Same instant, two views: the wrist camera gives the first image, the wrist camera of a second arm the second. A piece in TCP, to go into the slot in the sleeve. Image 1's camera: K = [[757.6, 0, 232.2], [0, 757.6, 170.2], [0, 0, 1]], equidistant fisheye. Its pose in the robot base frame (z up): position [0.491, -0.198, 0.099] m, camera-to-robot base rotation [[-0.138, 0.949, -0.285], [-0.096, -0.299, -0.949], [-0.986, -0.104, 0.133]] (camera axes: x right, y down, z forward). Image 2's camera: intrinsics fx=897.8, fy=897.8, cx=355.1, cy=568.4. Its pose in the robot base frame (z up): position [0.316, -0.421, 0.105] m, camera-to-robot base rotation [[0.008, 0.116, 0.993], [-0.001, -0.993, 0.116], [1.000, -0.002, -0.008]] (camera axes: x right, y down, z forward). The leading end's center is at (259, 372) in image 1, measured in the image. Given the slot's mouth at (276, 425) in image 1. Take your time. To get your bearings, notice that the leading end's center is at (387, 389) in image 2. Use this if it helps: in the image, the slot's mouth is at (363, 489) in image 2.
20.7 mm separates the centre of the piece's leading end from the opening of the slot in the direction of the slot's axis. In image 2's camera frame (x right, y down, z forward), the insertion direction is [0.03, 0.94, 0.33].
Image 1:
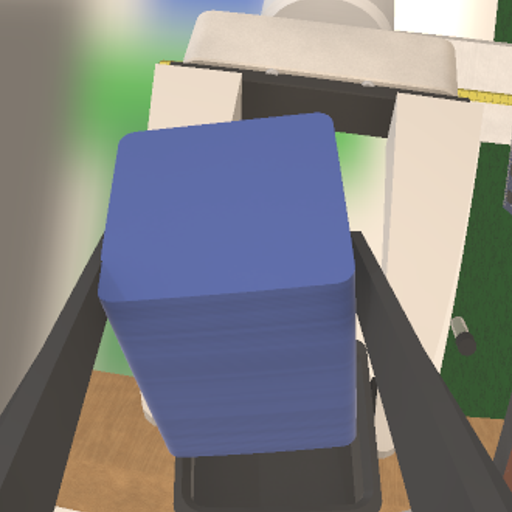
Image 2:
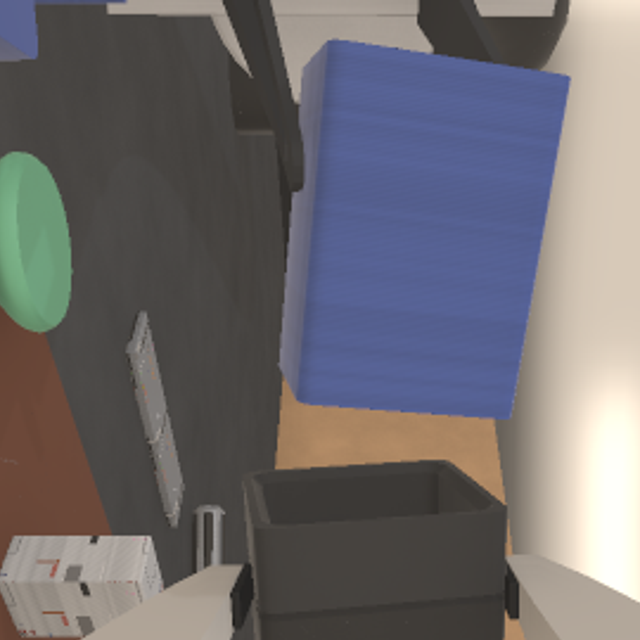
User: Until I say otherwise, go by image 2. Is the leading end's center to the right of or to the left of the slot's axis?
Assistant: Right

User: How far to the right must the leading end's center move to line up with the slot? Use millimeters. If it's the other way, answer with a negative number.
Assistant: -5.2

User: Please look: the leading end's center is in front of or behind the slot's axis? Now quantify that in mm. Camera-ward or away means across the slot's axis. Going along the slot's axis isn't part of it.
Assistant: 3.0 mm in front

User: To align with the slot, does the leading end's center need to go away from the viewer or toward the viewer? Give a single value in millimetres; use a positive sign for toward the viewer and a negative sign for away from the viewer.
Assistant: -3.0

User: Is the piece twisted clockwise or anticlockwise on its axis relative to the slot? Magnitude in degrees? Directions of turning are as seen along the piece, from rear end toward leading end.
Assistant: 0 degrees

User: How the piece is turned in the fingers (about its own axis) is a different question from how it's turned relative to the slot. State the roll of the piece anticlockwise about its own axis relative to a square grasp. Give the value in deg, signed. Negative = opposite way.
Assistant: 0

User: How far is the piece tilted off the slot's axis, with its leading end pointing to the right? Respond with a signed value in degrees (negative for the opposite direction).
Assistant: -8

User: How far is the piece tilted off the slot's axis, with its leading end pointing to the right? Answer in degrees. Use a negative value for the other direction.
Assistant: -8

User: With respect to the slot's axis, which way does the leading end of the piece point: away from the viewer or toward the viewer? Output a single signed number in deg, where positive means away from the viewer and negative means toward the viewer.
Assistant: 3

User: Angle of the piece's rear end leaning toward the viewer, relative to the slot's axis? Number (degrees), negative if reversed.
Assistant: 3

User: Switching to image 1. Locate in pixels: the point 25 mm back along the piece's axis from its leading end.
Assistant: (245, 306)

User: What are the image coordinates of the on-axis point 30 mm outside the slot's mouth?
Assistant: (283, 368)

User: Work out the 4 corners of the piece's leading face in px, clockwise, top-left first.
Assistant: (174, 307), (340, 293), (357, 444), (166, 457)

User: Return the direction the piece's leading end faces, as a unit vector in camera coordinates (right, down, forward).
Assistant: [0.13, 0.72, 0.68]

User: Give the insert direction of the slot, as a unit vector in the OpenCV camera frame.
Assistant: [0.00, 0.68, 0.73]

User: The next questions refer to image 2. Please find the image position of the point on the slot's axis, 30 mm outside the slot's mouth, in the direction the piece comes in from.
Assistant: (358, 340)

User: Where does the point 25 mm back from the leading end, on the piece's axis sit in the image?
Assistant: (403, 255)

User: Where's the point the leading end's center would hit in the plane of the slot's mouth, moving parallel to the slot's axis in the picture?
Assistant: (389, 492)

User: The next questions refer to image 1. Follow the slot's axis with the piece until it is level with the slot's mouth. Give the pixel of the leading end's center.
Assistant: (256, 411)

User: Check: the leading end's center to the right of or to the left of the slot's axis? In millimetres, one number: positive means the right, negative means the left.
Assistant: -5.0

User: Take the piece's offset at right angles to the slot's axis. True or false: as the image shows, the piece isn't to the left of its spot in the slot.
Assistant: False
